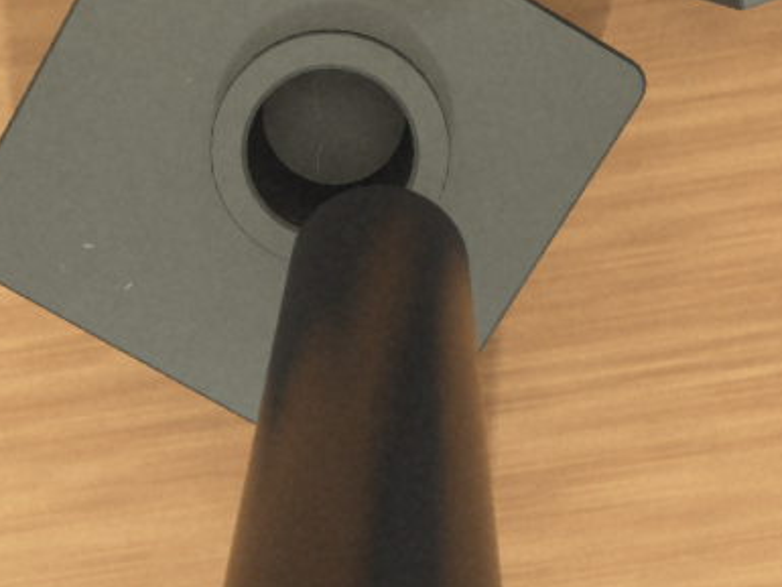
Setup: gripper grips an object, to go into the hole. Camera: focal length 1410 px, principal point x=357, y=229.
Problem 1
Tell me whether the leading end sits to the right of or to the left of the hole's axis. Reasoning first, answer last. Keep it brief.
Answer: Leading end at x=379, y=264, hole at x=330, y=153
Gap along the axis ≈ 39.0 mm
Pushed straight in, it lands at x=376, y=210
Its miss has a component of 46.3 px to the right
Scale that way ≈ 5.43 px/mm
Offset = 46.3 / 5.43 = 8.5 mm
Answer: Right

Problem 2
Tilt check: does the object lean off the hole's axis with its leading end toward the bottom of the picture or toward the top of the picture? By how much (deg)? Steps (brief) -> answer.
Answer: Leading end at x=379, y=264
50 mm back along its center line: x=372, y=418
If it were straight, that would be at x=386, y=366
The difference has a component of 53.2 px toward the bottom of the picture
At about 7.62 px/mm, that's 53.2 / 7.62 = 7.0 mm
Its tail end leans asin(7.0 / 50) = 8° that way, so its leading end points toward the top of the picture
Answer: 8° up

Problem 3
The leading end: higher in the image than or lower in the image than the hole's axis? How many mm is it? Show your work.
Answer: Leading end at x=379, y=264, hole at x=330, y=153
Gap along the axis ≈ 39.0 mm
Pushed straight in, it lands at x=376, y=210
Its miss has a component of 57.7 px toward the bottom of the picture
Scale that way ≈ 5.33 px/mm
Offset = 57.7 / 5.33 = 10.8 mm
Answer: 10.8 mm lower

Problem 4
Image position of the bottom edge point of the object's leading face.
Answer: x=379, y=332

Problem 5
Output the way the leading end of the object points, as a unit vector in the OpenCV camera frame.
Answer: [0.03, -0.36, 0.93]

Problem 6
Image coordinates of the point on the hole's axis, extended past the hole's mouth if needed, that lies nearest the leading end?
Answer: x=325, y=197

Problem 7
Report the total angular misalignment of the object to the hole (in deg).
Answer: 8
